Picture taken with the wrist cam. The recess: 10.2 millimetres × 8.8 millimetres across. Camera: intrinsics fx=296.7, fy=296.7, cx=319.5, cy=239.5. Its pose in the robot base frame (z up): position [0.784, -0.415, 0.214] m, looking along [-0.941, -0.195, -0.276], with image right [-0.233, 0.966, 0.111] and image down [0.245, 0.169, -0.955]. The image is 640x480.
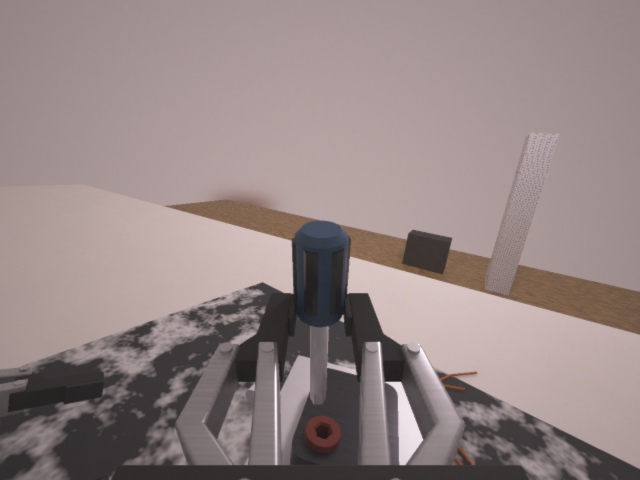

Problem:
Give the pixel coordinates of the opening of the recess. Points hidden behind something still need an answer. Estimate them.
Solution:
[323, 430]
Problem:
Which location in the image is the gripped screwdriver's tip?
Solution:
[318, 398]
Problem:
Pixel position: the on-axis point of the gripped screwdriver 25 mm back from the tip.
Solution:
[318, 370]
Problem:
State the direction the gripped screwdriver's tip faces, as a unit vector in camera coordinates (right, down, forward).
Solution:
[-0.02, 0.88, 0.47]
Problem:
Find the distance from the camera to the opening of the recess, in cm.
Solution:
21.4 cm
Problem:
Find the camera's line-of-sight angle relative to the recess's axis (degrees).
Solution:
42
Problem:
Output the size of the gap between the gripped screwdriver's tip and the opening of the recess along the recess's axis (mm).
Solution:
21.4
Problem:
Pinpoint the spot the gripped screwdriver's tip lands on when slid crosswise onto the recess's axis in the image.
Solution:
[327, 402]
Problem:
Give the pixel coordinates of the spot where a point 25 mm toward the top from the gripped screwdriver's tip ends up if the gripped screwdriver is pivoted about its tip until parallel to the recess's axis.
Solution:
[322, 363]
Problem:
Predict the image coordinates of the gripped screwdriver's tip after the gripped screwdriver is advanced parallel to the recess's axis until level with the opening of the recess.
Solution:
[314, 426]
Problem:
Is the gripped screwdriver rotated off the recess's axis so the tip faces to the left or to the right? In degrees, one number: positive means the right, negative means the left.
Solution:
4
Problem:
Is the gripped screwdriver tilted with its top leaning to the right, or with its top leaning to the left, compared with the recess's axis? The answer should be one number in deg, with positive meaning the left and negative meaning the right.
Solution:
4
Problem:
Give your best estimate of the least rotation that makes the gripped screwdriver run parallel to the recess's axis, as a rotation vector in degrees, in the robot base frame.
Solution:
[-2, -13, 0]
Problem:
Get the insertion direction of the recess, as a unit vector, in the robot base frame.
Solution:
[0.00, 0.00, -1.00]
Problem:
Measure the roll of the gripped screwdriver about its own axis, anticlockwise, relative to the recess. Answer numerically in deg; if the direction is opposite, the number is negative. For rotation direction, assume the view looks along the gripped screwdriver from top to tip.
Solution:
14
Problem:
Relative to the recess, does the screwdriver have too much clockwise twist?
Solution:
No.
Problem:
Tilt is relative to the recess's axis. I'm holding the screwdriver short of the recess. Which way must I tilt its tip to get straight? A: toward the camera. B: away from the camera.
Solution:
A
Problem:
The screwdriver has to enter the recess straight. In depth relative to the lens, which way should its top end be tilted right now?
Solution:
Away from the lens
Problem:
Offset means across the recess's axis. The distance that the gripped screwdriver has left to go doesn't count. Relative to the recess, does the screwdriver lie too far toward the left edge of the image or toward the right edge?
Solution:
It lies too far toward the left edge.
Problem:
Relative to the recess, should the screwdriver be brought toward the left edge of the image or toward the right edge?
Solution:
It should be brought toward the right edge.
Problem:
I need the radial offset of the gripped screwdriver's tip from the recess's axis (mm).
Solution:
5.9
